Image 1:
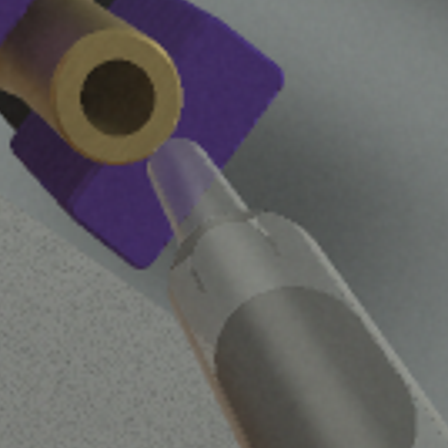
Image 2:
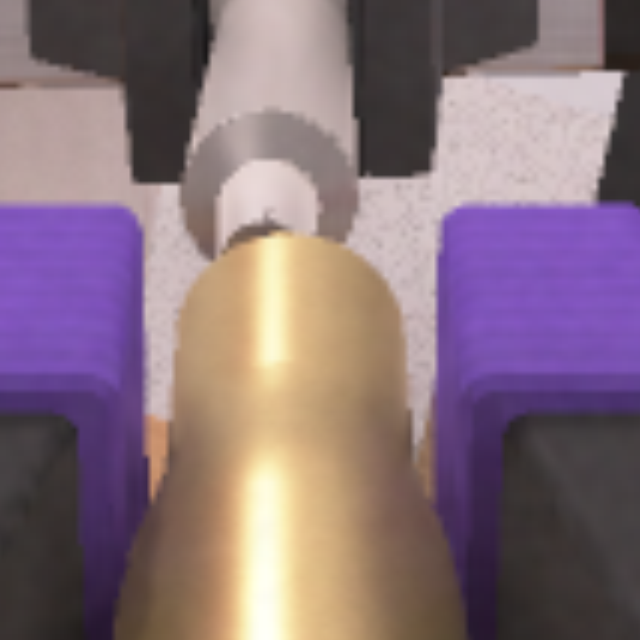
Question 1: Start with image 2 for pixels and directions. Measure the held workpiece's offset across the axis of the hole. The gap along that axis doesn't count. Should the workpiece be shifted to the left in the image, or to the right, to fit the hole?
It should be shifted to the right.
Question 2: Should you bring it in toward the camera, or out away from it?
In toward the camera
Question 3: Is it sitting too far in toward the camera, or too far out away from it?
Too far out away from it
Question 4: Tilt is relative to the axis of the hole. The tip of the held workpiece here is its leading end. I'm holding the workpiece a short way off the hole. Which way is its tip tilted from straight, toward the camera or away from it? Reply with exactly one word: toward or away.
toward
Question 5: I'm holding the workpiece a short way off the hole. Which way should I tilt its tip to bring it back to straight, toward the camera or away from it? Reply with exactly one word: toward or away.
away
